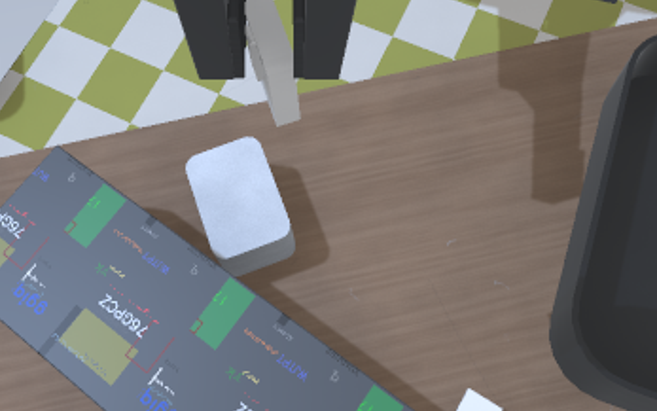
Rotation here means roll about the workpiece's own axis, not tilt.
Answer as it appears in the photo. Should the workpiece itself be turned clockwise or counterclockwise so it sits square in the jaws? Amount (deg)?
18 degrees clockwise
